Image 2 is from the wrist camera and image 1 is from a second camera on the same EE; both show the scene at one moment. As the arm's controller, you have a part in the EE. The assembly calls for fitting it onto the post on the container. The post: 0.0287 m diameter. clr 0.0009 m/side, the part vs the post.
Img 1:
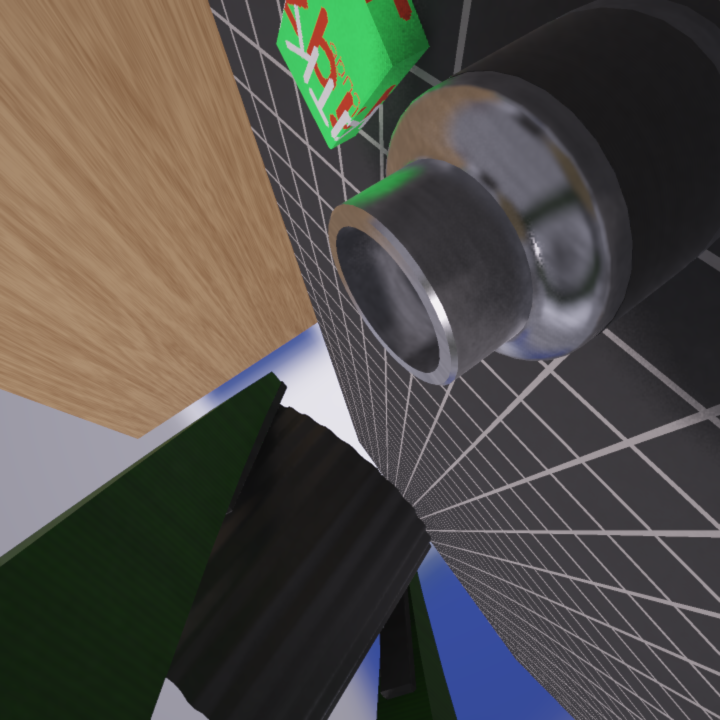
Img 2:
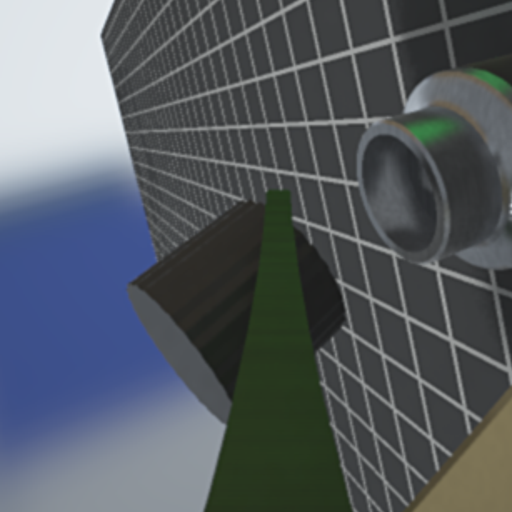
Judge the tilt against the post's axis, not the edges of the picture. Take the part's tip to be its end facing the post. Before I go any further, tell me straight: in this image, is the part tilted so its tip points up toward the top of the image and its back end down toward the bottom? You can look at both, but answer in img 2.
Yes

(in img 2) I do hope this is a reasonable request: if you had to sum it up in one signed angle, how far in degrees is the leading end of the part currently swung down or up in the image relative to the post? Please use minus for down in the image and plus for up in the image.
+19°

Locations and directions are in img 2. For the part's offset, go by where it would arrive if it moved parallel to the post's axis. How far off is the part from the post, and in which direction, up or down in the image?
6.4 mm down

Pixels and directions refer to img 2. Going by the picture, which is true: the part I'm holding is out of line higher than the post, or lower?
lower

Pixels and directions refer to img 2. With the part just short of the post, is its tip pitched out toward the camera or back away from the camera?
Back away from the camera

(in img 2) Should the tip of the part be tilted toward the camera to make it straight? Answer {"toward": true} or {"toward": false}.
{"toward": true}

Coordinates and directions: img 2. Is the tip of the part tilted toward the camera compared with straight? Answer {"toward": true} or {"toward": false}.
{"toward": false}

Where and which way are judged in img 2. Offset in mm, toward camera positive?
-21.7 mm
